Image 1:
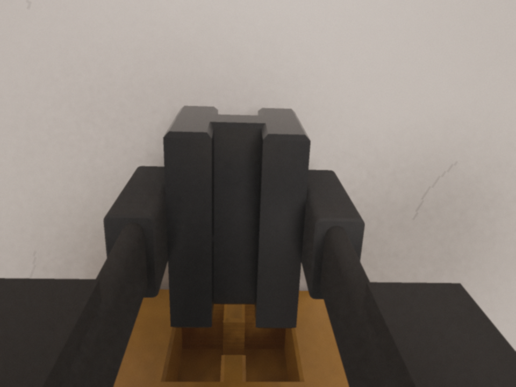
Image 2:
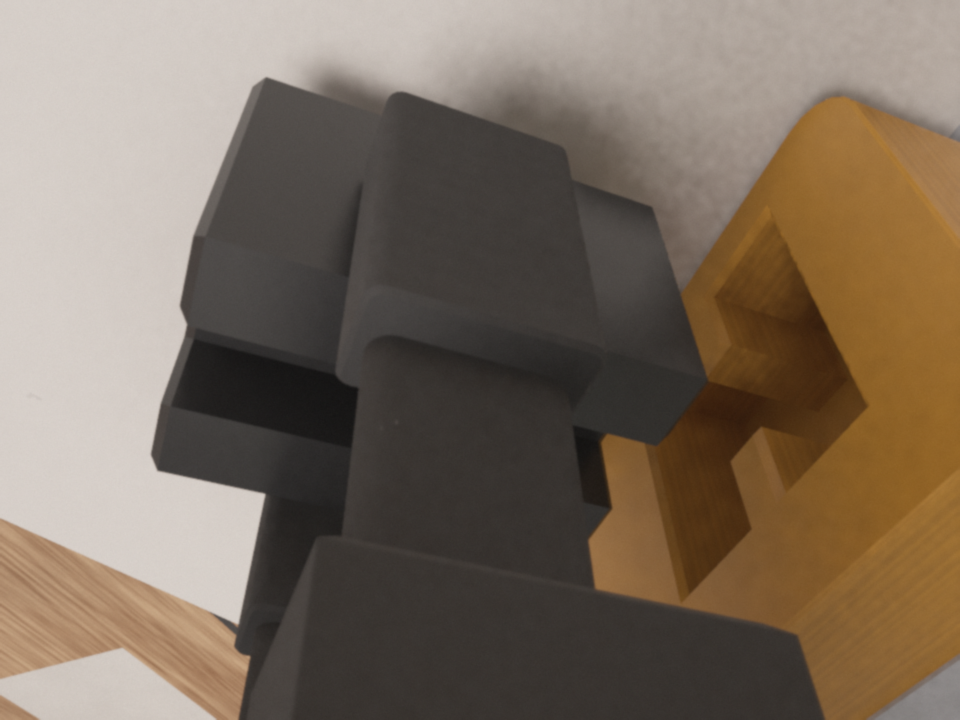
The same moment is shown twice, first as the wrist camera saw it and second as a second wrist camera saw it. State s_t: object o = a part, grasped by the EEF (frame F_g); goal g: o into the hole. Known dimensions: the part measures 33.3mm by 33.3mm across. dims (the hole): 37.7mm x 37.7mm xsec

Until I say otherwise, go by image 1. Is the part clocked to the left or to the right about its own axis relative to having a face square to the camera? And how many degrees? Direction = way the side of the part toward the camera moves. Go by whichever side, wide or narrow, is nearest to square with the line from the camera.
0°

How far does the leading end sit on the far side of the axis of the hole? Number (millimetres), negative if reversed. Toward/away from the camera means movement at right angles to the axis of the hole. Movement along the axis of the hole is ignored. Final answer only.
-2

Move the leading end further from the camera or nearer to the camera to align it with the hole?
Further

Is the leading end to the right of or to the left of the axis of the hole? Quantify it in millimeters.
0 mm

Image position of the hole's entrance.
(233, 335)

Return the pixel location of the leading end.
(234, 295)

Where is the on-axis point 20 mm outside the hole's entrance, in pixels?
(235, 280)

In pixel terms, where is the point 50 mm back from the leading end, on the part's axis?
(237, 131)

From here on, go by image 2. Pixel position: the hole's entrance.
(724, 399)

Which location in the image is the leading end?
(620, 381)

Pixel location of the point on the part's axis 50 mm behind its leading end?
(232, 275)

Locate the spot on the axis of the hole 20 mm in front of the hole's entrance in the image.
(592, 363)

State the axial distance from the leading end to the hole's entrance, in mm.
16 mm

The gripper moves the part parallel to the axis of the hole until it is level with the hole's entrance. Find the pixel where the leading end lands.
(728, 411)

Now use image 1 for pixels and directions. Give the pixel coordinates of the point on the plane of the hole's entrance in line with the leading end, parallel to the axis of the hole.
(233, 339)
